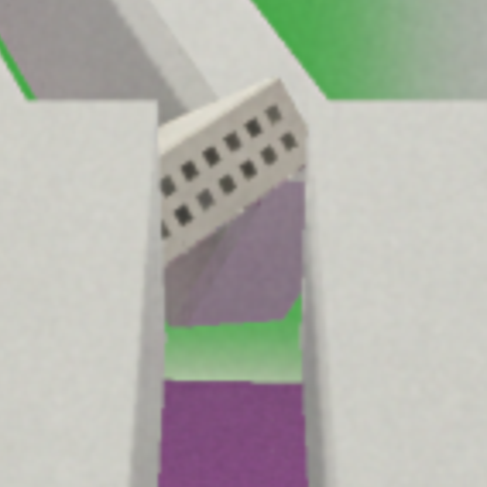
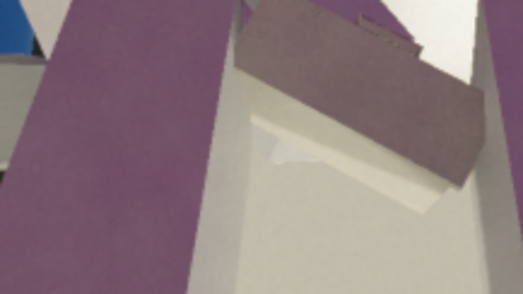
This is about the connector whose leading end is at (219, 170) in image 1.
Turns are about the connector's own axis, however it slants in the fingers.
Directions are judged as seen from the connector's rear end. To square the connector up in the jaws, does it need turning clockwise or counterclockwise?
Counterclockwise

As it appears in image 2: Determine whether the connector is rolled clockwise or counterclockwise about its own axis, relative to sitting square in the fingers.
Clockwise

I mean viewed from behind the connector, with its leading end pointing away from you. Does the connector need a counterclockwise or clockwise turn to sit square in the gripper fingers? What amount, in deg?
Counterclockwise, 28°
